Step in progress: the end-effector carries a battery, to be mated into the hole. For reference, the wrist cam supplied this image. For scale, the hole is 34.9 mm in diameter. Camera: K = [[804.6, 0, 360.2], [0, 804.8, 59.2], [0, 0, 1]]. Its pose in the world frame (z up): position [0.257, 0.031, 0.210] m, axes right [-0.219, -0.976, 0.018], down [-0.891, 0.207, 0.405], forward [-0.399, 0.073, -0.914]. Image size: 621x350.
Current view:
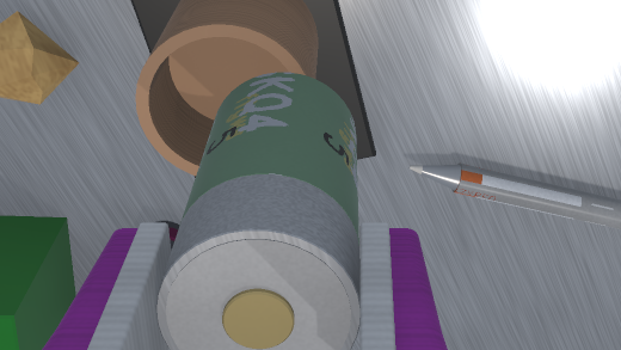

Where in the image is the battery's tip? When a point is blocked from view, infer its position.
(284, 136)
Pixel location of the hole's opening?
(224, 106)
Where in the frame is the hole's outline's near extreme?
(238, 38)
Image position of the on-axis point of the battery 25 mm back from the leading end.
(276, 195)
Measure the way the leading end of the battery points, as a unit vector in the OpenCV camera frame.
[-0.02, -0.38, 0.92]
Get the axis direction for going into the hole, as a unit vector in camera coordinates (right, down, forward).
[-0.02, -0.40, 0.91]
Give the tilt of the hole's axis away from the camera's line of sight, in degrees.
28
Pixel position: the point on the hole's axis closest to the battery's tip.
(222, 113)
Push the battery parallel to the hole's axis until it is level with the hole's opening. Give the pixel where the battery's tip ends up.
(285, 130)
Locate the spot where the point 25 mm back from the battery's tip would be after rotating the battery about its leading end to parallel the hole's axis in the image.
(276, 197)
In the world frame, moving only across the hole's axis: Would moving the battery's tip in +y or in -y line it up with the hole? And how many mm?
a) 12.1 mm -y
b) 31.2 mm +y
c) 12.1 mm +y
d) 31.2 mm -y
c
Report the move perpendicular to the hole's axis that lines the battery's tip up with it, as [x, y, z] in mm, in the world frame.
[9.2, 12.1, 0.0]
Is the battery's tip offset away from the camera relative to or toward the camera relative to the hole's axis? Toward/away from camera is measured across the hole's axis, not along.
Away
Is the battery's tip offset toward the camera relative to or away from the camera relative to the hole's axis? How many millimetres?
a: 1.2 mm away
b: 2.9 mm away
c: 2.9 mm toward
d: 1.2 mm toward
b
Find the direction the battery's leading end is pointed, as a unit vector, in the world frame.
[-0.02, 0.01, -1.00]
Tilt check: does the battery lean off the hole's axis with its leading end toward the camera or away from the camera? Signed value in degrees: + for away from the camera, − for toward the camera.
1
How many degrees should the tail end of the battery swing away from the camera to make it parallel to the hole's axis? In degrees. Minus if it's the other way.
1
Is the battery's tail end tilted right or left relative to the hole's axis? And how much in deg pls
0 deg
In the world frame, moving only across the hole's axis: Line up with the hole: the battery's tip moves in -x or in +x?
+x
